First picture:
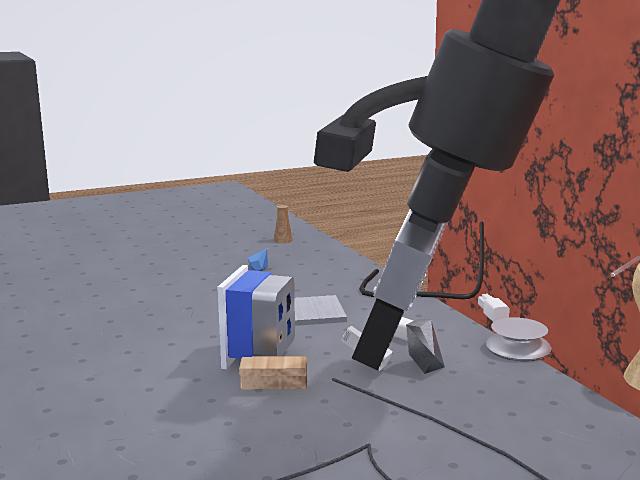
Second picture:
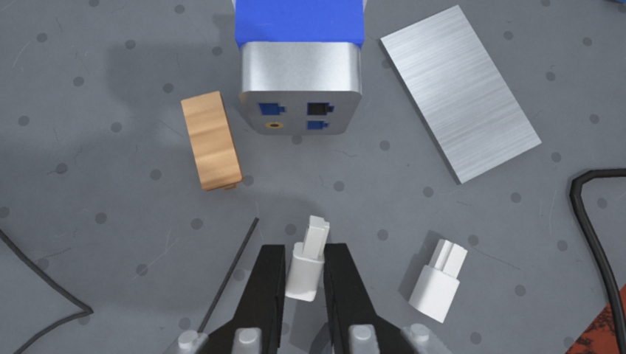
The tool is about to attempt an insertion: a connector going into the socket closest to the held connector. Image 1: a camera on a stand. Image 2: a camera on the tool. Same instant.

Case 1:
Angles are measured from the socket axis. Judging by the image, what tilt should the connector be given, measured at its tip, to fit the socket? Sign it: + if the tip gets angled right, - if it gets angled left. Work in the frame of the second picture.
-14°
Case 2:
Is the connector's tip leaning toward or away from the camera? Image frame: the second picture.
It's leaning toward the camera.
